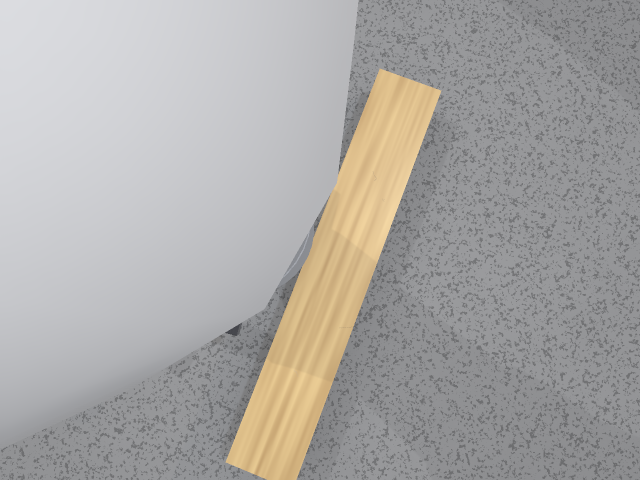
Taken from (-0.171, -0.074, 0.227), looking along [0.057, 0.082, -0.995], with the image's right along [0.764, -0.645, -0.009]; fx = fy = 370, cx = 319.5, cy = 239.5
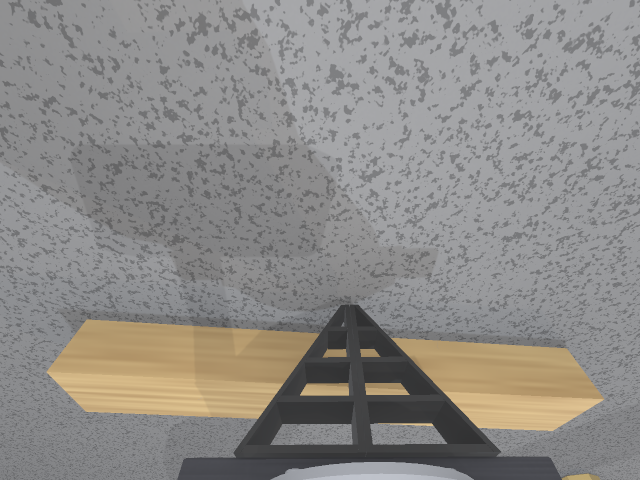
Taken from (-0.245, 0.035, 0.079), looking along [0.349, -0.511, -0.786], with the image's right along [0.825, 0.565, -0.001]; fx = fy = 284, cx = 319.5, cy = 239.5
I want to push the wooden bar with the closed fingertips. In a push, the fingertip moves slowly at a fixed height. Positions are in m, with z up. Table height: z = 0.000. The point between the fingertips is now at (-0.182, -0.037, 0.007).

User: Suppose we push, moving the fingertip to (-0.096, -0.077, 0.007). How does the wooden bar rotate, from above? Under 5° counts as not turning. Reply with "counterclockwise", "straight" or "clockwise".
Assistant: clockwise

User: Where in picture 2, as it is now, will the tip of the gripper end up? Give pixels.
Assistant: (422, 400)

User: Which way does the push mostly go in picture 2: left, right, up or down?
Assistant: down

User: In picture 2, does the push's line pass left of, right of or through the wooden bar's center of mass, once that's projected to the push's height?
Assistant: Right of it

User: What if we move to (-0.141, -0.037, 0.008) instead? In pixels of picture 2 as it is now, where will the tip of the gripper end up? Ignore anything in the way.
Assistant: (421, 347)

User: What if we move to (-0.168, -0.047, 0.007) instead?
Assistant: (360, 336)

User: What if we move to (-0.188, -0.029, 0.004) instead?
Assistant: (350, 291)

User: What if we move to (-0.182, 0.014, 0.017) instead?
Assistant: (460, 251)
